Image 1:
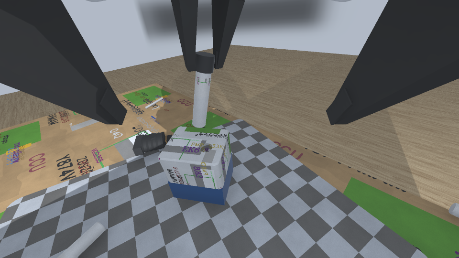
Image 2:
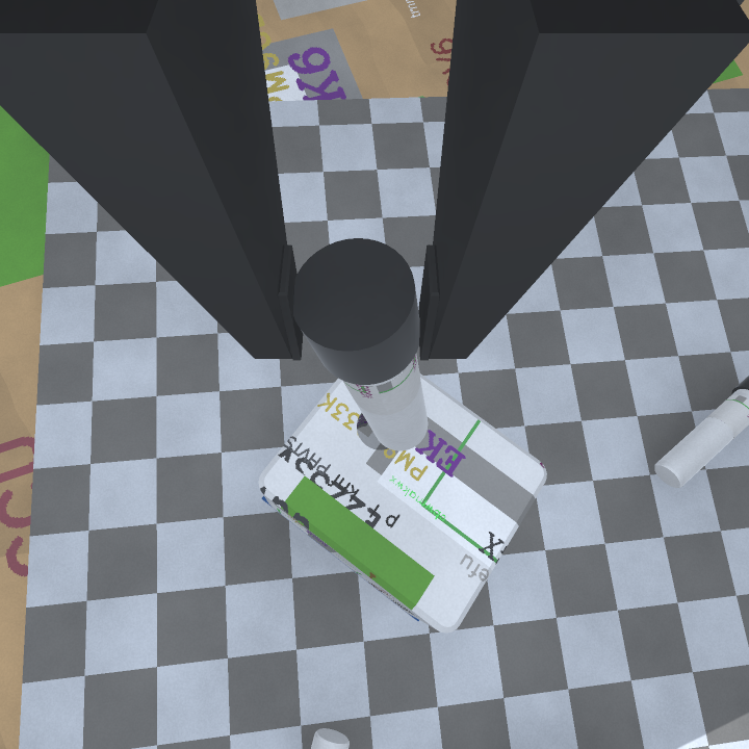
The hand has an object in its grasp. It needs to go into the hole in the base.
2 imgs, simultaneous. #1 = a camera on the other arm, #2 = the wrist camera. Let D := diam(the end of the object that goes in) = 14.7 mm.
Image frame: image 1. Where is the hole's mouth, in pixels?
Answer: (206, 147)
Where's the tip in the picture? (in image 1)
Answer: (198, 124)
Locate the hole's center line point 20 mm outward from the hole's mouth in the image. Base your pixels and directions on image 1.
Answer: (203, 135)
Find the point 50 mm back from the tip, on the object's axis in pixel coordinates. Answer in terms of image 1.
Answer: (202, 81)
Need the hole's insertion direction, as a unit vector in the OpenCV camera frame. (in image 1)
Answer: [0.08, 0.78, 0.62]
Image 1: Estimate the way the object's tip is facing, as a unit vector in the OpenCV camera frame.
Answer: [-0.17, 0.82, 0.55]
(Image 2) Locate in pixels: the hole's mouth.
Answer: (379, 426)
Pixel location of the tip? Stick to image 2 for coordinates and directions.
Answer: (400, 424)
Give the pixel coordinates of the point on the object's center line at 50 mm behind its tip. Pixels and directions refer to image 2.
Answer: (376, 357)
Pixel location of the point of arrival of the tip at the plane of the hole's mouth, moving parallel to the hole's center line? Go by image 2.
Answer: (383, 446)
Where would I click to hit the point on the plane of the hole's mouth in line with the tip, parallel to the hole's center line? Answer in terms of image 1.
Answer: (203, 144)
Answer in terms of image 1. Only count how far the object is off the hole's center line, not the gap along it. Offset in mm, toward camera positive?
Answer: -6 mm
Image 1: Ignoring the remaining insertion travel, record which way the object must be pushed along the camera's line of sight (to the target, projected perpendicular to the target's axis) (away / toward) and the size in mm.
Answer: Toward, 6 mm
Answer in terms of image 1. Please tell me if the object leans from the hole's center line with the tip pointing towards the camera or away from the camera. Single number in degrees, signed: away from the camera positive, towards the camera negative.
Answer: -1
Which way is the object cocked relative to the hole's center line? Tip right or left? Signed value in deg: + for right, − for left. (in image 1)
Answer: -15
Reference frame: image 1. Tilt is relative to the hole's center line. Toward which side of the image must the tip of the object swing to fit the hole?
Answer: Right
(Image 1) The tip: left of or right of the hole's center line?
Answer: Left
